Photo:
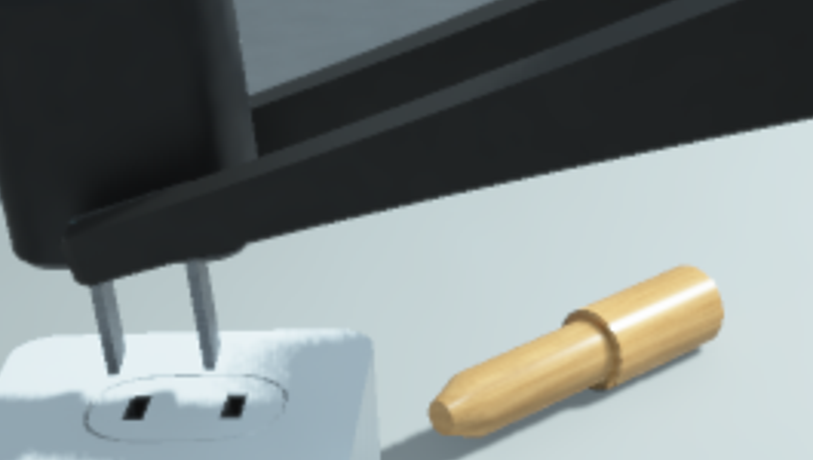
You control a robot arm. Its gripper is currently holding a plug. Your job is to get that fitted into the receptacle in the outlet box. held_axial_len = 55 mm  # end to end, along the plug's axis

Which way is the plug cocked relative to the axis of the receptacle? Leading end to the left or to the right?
right
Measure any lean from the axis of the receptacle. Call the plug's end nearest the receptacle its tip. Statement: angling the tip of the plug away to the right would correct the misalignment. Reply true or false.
false
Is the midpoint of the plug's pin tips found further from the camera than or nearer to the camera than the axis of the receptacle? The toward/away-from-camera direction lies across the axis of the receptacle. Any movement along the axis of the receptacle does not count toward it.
further
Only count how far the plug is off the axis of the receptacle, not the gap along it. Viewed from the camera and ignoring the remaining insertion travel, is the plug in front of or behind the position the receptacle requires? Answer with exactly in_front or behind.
behind
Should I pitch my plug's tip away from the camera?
No.
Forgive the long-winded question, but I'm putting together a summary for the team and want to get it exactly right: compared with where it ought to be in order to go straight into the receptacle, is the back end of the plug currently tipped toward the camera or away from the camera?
Toward
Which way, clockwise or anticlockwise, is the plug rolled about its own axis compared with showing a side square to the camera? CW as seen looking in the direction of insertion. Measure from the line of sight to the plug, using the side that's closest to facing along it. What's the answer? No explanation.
clockwise
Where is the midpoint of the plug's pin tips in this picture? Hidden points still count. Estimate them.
(165, 361)
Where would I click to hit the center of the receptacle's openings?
(185, 407)
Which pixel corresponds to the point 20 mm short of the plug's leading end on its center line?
(139, 225)
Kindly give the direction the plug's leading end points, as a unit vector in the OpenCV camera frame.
[0.09, 0.77, 0.63]
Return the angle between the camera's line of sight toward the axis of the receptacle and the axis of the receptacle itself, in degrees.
66.1°
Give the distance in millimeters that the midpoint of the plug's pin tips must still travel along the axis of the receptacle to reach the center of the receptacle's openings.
4.1 mm
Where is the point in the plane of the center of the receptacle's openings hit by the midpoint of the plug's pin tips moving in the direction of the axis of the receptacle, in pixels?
(168, 390)
